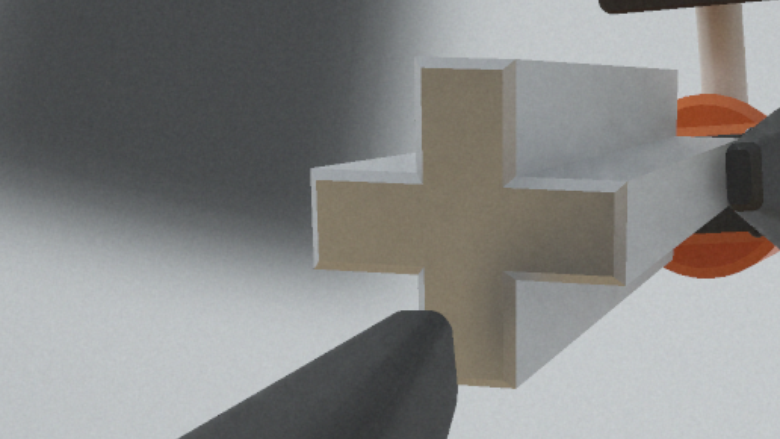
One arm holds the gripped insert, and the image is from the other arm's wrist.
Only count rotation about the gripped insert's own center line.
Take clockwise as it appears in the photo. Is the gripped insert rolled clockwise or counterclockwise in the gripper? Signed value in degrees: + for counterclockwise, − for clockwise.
-5
